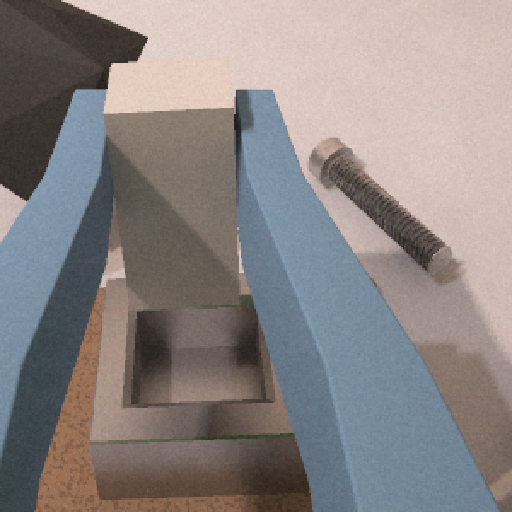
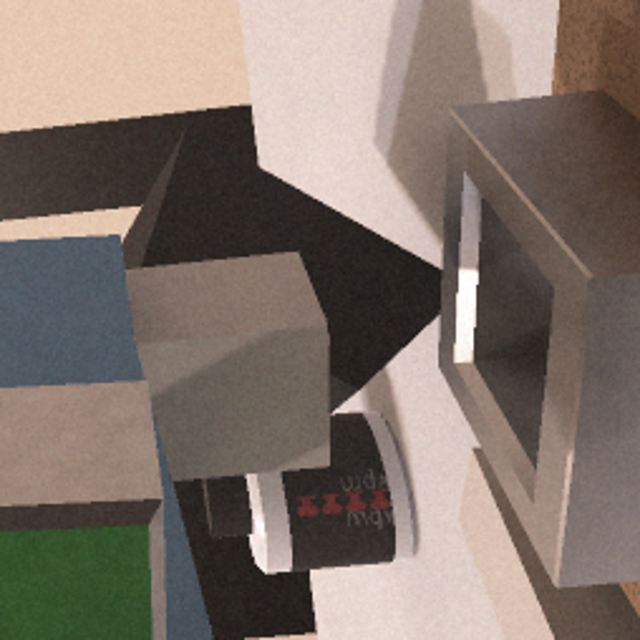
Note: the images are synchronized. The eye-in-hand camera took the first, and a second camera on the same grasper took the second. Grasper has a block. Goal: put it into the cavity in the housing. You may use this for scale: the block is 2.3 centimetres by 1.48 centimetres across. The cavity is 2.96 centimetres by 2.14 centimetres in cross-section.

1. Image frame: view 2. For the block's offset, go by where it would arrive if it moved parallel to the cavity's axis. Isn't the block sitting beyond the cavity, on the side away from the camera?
Yes
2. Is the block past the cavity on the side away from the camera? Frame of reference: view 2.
Yes
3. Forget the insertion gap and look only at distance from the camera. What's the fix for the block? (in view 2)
Move it toward the camera.
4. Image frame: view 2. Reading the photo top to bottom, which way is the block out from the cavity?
Toward the bottom
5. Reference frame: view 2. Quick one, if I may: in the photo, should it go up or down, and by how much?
Up, 1 mm
